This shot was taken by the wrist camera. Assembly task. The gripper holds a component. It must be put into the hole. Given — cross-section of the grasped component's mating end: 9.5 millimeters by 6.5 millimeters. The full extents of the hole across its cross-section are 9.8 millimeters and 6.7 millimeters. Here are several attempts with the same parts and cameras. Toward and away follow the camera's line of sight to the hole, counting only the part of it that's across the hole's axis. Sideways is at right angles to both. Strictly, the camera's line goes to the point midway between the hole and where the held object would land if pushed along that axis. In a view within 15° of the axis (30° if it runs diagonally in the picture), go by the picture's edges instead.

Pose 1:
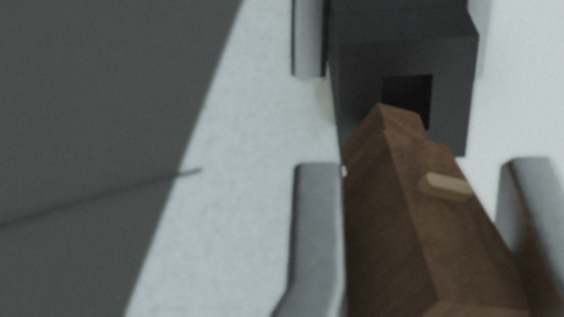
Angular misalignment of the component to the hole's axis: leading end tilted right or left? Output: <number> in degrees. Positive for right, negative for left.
-4

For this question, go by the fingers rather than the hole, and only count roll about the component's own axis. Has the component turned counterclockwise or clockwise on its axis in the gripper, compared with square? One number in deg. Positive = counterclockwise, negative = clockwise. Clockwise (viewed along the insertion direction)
-31

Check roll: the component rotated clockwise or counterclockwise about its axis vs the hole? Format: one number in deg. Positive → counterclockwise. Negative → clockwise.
-30

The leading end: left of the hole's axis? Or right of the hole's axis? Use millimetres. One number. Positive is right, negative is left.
-4

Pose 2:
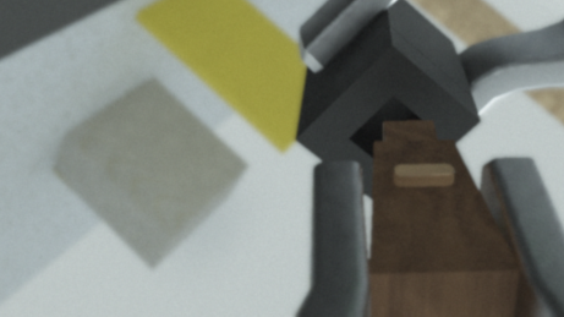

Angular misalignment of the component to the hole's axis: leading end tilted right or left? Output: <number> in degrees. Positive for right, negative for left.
-2

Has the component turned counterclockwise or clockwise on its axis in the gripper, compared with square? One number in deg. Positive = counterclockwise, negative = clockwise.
0

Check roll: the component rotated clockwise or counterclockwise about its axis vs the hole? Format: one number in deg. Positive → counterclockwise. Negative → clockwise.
43

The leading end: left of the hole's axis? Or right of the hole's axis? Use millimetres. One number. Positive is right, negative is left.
3

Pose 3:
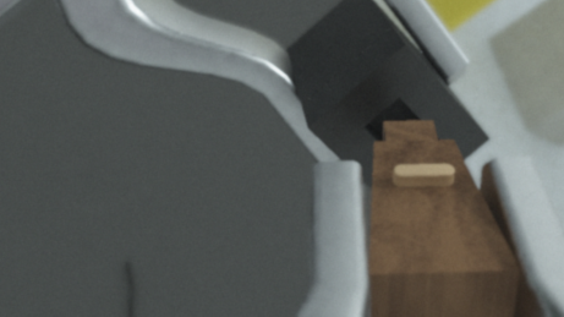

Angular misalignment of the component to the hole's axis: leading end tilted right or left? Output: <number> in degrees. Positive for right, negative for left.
12

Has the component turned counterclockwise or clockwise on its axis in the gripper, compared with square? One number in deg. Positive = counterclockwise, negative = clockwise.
0

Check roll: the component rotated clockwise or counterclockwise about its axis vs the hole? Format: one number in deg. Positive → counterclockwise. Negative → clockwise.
-38

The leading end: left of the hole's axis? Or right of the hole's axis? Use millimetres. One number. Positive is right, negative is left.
0

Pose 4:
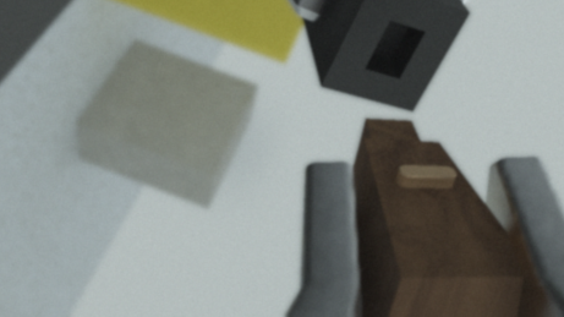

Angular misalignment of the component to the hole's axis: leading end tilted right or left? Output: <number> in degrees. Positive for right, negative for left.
0

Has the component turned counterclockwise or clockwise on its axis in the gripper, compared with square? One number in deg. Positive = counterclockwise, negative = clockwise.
-12

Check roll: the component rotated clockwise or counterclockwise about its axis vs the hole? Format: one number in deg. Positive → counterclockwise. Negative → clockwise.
13

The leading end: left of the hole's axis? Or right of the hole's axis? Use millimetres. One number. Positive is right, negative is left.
-7

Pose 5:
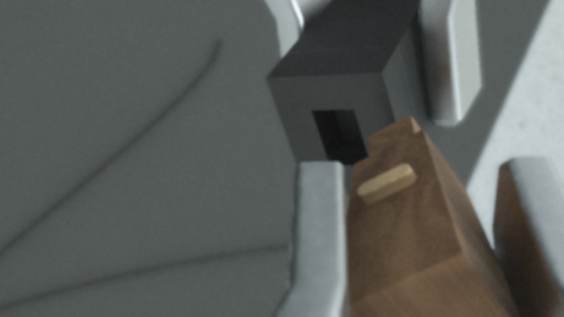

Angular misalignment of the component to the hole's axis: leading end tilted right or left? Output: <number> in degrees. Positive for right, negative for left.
-20

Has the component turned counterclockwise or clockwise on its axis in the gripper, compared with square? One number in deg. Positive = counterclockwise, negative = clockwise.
31

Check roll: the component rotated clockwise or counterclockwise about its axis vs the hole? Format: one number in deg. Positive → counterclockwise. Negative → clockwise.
16

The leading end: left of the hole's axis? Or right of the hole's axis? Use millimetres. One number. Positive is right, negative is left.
9

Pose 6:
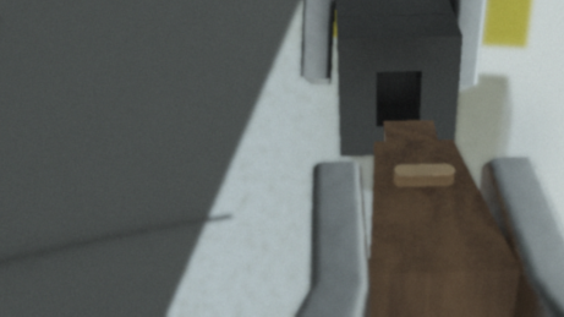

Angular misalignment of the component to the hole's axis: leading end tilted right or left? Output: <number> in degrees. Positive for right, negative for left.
0

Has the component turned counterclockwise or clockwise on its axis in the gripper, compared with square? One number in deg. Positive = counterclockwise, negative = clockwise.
0

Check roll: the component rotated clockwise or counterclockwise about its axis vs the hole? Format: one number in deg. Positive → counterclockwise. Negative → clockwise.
0

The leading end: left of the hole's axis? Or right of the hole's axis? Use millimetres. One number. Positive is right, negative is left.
0

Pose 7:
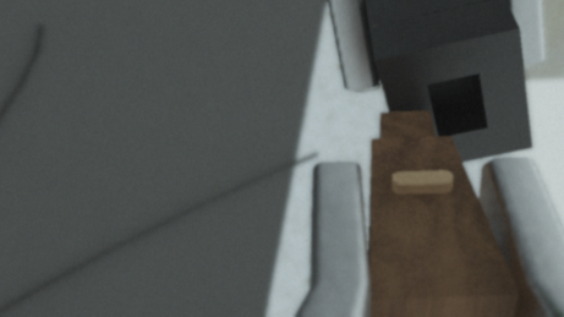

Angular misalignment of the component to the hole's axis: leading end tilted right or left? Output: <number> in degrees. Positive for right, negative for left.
1

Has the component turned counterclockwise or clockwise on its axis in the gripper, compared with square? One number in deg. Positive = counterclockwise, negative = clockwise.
-1

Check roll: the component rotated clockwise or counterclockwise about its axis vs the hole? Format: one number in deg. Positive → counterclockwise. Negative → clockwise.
-13

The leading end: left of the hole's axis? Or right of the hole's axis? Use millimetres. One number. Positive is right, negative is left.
-8

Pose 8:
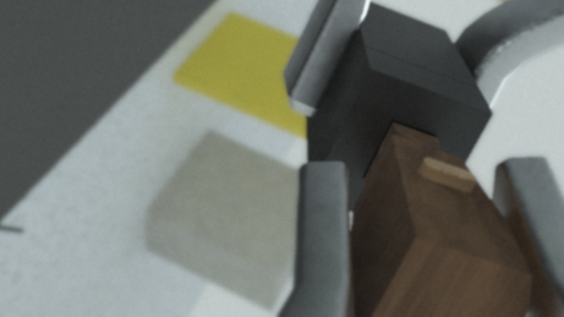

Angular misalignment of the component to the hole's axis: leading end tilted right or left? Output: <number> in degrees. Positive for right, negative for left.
0

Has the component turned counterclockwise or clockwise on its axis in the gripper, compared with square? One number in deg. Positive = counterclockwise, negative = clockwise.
-24

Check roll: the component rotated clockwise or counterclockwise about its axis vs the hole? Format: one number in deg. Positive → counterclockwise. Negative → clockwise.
0

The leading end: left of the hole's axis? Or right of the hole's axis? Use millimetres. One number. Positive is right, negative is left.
0
